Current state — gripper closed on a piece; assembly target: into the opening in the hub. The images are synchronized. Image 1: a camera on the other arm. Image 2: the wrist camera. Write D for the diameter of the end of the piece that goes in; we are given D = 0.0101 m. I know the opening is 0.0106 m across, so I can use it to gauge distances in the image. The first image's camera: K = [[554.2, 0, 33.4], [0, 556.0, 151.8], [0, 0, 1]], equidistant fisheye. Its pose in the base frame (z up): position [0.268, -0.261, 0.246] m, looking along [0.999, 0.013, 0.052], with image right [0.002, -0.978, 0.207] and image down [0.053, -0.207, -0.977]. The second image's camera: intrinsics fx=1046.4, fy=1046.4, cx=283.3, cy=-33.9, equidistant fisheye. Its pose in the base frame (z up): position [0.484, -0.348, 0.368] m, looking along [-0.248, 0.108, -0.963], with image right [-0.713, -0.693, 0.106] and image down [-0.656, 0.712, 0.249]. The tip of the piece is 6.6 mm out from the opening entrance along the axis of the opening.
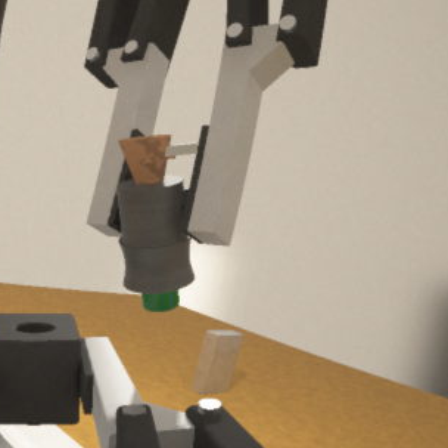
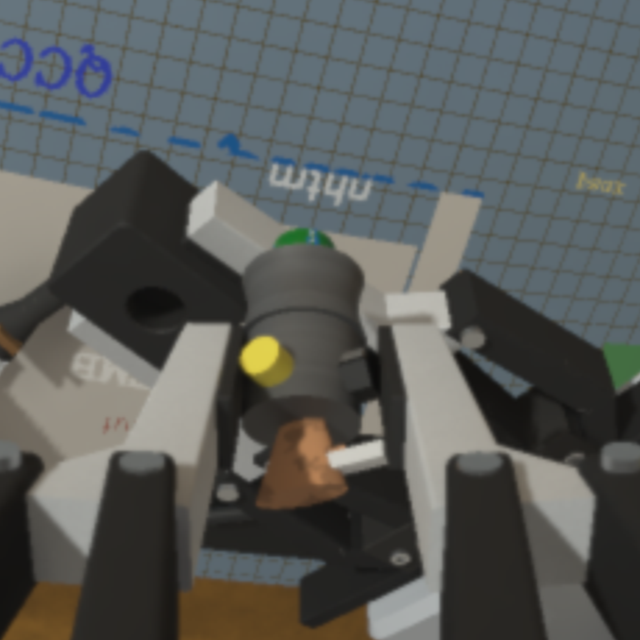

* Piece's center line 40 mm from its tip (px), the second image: (301, 466)
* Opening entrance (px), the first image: (34, 327)
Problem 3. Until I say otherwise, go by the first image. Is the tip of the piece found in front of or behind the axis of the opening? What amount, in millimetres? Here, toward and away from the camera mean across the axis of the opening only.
In front, 0.3 mm
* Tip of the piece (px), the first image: (161, 304)
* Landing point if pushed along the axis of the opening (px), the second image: (304, 222)
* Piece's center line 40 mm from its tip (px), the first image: (146, 156)
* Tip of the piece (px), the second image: (303, 247)
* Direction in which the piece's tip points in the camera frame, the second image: [0.02, -0.58, 0.82]
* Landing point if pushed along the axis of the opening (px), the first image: (160, 328)
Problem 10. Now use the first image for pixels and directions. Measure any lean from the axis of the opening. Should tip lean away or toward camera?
toward
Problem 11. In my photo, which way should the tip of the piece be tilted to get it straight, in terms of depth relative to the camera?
Toward the camera
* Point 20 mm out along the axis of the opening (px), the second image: (139, 388)
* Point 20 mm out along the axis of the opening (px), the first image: (34, 254)
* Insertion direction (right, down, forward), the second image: [0.04, -0.39, 0.92]
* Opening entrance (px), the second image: (155, 310)
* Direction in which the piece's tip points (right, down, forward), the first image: [0.14, 0.98, 0.11]
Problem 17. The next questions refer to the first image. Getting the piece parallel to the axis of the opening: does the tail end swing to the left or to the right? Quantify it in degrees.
Right, 7 deg
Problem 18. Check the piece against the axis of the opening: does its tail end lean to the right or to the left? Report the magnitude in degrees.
Left, 7 deg
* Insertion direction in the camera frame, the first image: [0.00, 1.00, -0.05]
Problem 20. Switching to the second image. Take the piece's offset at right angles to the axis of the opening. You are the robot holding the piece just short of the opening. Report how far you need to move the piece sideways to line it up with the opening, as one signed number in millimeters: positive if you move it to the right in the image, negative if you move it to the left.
-23.5 mm
